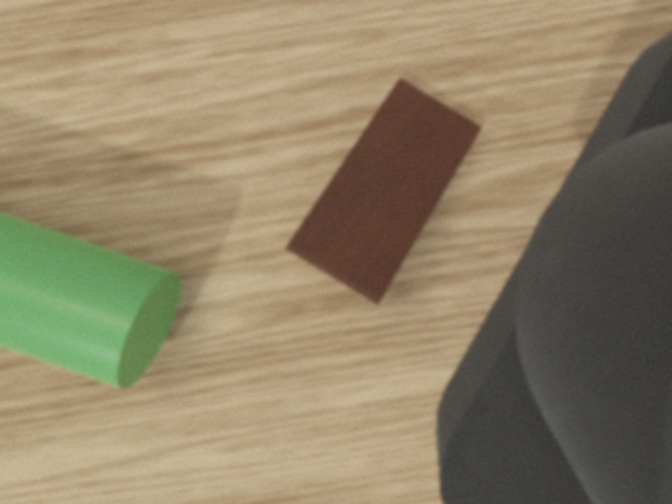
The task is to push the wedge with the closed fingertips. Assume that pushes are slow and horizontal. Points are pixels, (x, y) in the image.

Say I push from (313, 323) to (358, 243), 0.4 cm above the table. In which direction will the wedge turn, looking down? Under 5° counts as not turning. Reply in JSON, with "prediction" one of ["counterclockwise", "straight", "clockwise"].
{"prediction": "straight"}
